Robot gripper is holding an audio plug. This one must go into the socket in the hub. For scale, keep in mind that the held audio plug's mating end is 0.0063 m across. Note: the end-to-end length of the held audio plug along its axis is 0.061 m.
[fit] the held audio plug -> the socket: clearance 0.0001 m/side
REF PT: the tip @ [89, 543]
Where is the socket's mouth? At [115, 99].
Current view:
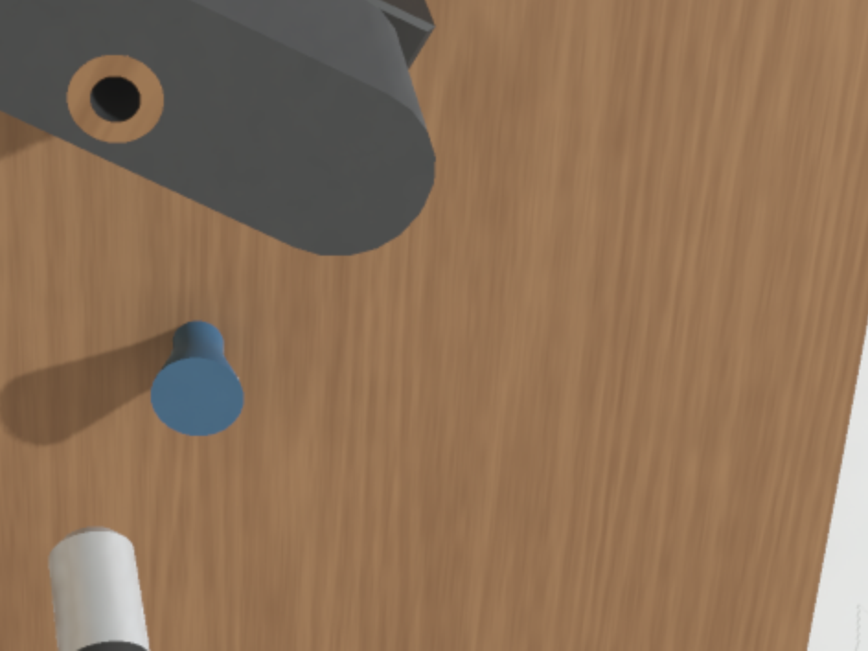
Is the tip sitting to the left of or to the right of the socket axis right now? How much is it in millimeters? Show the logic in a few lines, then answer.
Tip at [89, 543], socket at [115, 99]
Gap along the axis ≈ 79.3 mm
Pushed straight in, it lands at [139, 89]
Its miss has a component of 23.2 px right
Scale that way ≈ 7.86 px/mm
Offset = 23.2 / 7.86 = 3.0 mm
Answer: Right, 3.0 mm

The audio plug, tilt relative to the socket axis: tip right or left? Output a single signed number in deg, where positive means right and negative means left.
-13

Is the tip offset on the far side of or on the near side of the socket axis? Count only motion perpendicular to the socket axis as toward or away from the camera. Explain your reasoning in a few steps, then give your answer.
Tip at [89, 543], socket at [115, 99]
Gap along the axis ≈ 79.3 mm
Pushed straight in, it lands at [139, 89]
Its miss has a component of 12.6 px to the near side
Scale that way ≈ 7.13 px/mm
Offset = 12.6 / 7.13 = 1.8 mm
Answer: Near side

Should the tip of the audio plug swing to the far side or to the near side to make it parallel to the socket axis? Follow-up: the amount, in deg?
Far side, 17 degrees

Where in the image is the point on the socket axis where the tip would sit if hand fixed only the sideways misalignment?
[47, 556]
